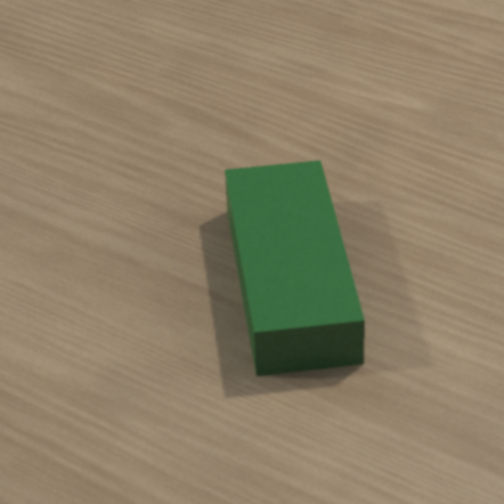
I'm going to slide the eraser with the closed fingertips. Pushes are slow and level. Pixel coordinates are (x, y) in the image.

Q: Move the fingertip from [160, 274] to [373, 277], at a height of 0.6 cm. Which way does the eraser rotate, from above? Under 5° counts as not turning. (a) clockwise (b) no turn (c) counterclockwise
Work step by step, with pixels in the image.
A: In the image, it goes mostly right.
The center of mass is at [290, 261].
The push's line passes below the center of mass.
Pushing right, below the center of mass, turns it counterclockwise.
Answer: c
